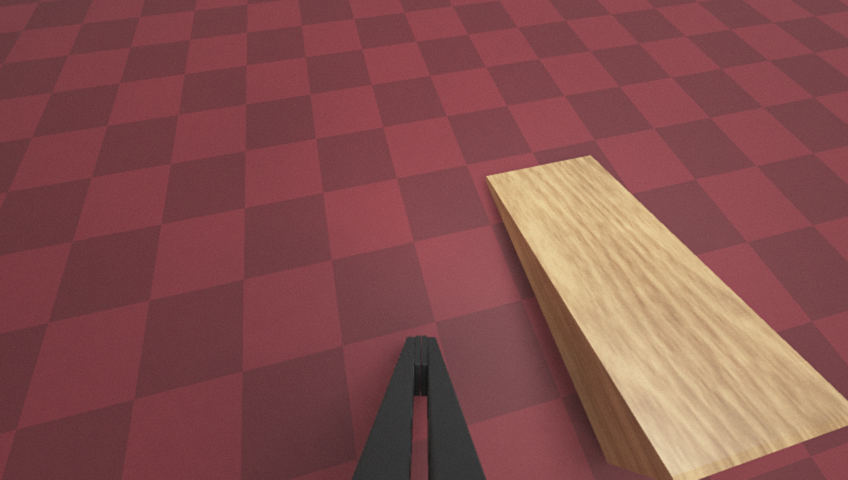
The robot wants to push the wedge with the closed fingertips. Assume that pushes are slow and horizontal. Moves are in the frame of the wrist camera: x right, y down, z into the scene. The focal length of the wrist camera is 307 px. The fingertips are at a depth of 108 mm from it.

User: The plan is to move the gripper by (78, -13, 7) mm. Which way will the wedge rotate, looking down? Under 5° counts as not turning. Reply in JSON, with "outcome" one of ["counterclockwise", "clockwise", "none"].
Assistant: {"outcome": "none"}

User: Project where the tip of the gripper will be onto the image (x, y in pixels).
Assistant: (630, 309)

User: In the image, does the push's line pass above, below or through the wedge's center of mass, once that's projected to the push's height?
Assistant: Through it

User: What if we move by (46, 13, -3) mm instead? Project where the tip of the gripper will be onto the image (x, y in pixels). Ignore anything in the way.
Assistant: (555, 389)
